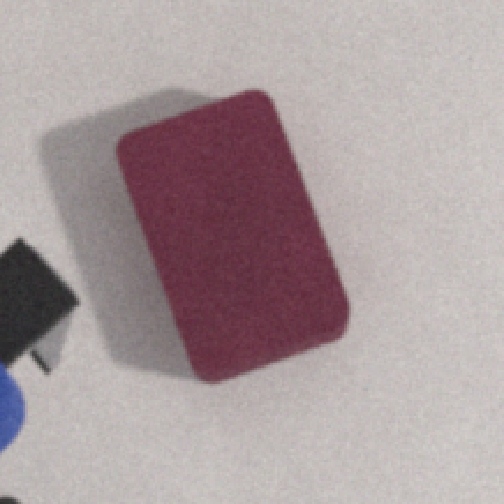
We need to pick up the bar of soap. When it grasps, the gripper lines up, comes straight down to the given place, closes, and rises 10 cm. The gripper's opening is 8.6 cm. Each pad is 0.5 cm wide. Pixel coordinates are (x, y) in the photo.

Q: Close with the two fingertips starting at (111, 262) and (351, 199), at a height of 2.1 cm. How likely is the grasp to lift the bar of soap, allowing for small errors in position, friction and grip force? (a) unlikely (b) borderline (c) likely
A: c
